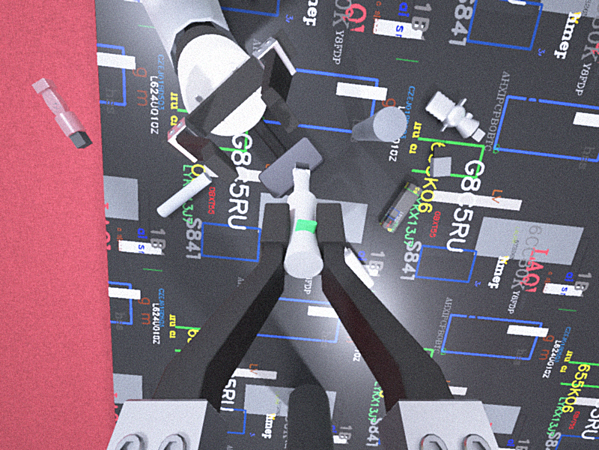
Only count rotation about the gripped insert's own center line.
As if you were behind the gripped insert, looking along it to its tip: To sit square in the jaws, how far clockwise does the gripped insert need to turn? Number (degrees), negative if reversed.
-11.0
